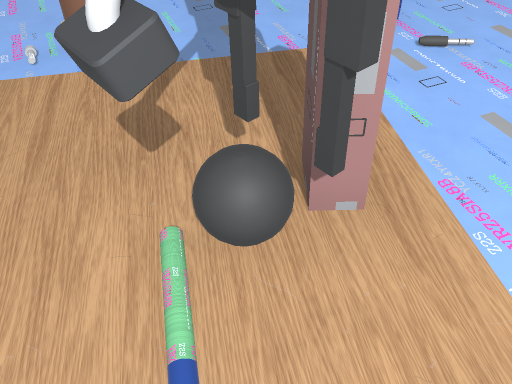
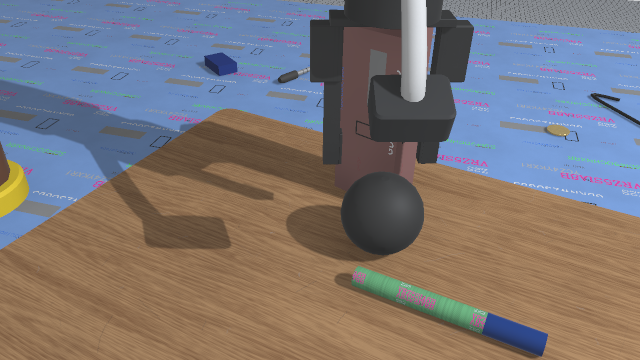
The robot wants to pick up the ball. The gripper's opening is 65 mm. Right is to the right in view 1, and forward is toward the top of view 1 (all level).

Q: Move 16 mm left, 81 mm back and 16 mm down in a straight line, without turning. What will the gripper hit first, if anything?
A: The ball
